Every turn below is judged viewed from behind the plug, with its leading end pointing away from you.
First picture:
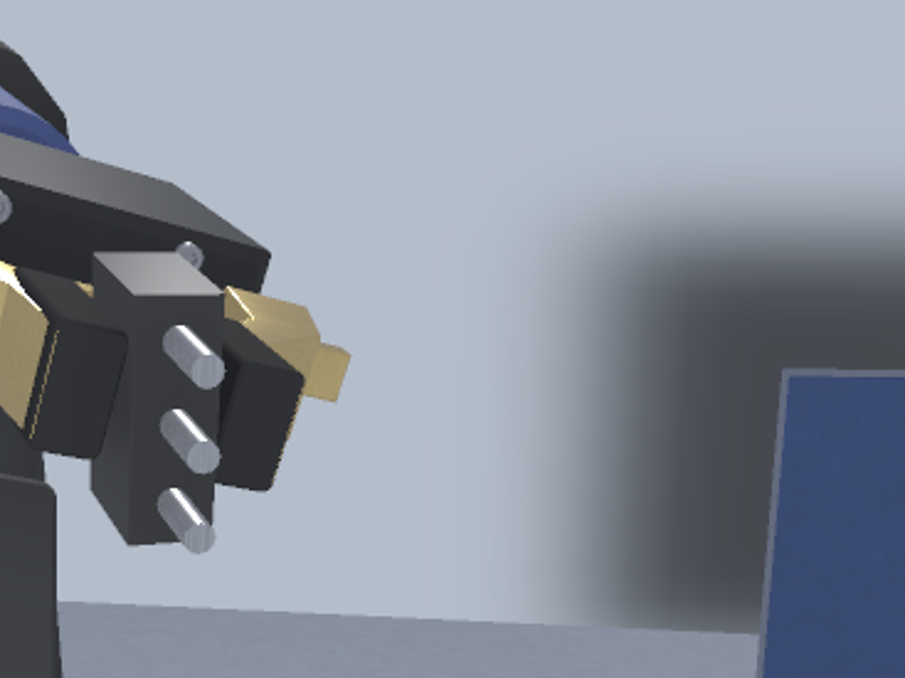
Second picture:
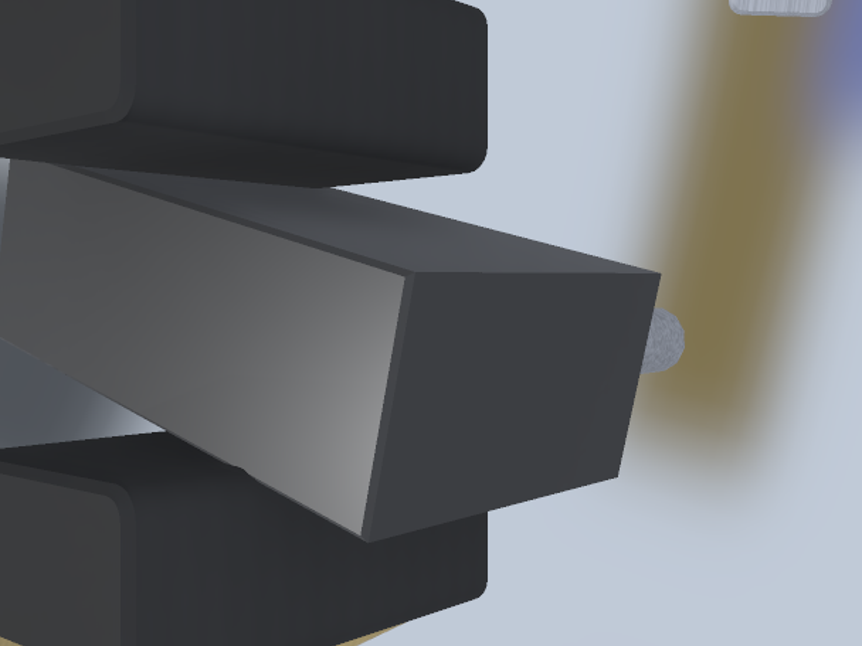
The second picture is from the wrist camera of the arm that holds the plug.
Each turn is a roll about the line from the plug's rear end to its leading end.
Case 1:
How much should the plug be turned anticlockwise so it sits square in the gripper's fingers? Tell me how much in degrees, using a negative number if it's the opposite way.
14.1
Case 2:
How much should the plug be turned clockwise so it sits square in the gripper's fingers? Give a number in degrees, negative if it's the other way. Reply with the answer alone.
-14.1
